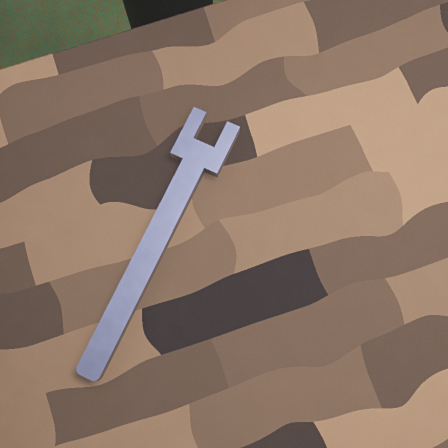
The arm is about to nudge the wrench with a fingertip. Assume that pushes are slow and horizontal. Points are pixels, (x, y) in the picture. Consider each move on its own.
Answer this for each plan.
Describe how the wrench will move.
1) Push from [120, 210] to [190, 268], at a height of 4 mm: It slides, and turns counterclockwise by about 15° (seen from above).
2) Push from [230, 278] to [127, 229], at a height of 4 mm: It slides, and turns clockwise by about 20° (seen from above).
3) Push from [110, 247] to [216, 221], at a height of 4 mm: It slides, and turns counterclockwise by about 15° (seen from above).
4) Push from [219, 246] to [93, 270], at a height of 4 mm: It slides, and turns clockwise by about 25° (seen from above).
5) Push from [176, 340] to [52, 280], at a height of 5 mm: It slides, and turns clockwise by about 30° (seen from above).
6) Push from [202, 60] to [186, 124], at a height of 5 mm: It slides along with almost no turn.
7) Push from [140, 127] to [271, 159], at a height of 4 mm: It slides, and turns clockwise by about 30° (seen from above).
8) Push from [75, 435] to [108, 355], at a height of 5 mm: It slides along with almost no turn.
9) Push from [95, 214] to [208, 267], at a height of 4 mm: It slides, and turns counterclockwise by about 30° (seen from above).
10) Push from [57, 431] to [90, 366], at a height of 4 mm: It slides along with almost no turn.
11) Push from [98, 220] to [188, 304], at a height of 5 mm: It slides, and turns counterclockwise by about 30° (seen from above).
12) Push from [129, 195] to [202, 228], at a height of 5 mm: It slides, and turns clockwise by about 20° (seen from above).
